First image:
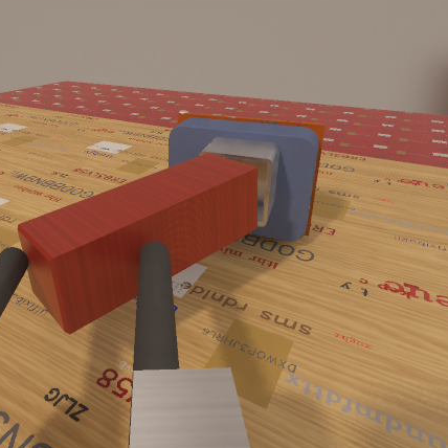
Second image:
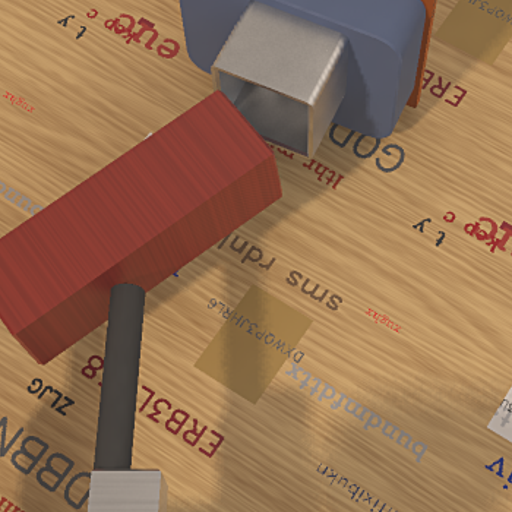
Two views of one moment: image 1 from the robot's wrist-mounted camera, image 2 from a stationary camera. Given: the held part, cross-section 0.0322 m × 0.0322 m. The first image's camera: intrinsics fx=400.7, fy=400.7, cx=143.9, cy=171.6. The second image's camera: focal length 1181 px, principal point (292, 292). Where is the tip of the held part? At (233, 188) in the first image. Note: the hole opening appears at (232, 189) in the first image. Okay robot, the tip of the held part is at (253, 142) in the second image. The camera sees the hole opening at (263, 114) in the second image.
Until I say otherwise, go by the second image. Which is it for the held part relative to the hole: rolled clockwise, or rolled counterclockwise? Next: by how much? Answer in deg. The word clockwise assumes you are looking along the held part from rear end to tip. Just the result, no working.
3° counterclockwise
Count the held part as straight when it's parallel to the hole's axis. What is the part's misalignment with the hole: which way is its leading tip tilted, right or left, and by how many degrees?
Right, 26 degrees
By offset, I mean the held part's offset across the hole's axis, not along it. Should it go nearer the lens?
No
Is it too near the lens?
Yes
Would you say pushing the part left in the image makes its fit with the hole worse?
No
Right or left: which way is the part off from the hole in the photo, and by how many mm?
Right, 2 mm
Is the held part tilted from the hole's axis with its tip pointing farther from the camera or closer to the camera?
Closer
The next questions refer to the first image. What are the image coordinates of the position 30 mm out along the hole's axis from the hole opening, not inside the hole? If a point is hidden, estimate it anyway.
(218, 211)
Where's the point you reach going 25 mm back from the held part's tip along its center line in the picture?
(197, 205)
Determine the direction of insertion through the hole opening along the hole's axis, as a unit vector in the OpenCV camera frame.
[0.42, -0.33, 0.85]
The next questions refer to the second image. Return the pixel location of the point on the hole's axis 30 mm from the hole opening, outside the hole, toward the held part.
(226, 181)
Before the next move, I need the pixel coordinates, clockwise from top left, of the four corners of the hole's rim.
(217, 71), (306, 106), (306, 155), (223, 122)
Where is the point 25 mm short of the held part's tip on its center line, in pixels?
(195, 182)
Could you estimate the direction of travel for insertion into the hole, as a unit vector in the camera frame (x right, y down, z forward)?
[0.42, -0.84, 0.35]
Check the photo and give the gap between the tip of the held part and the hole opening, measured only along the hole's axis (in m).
0.015
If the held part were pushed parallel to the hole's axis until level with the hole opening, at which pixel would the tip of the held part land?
(271, 108)
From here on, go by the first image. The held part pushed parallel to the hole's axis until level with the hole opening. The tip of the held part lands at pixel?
(239, 178)
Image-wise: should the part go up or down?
Down
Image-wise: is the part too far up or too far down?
Too far up
